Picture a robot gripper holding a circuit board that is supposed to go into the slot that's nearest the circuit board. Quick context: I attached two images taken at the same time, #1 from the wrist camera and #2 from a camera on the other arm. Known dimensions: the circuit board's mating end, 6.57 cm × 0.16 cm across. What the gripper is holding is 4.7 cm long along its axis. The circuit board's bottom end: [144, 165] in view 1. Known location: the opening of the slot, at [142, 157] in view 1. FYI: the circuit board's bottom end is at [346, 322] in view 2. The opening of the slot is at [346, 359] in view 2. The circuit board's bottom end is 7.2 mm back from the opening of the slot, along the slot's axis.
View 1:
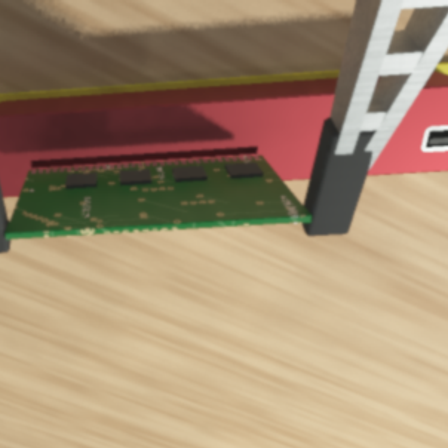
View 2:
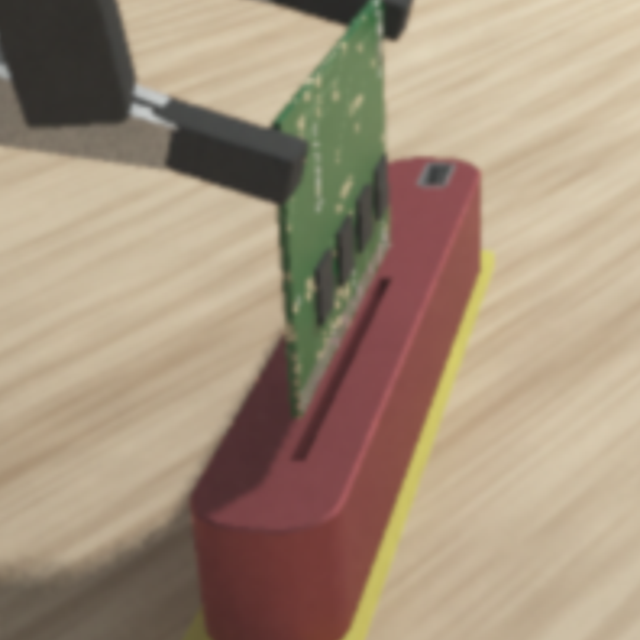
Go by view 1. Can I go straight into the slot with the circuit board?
Yes. It's lined up and straight, so push it straight in.
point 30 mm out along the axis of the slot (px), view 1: [148, 190]
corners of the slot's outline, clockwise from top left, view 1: [31, 160], [256, 145], [255, 154], [32, 168]
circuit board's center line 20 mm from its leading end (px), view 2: [340, 213]
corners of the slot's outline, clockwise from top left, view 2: [379, 278], [391, 279], [305, 460], [290, 458]
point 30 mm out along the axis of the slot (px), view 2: [337, 197]
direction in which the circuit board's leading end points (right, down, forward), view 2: [0.03, 0.87, 0.49]
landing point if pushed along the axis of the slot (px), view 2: [348, 359]
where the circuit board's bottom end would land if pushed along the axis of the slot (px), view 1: [143, 158]
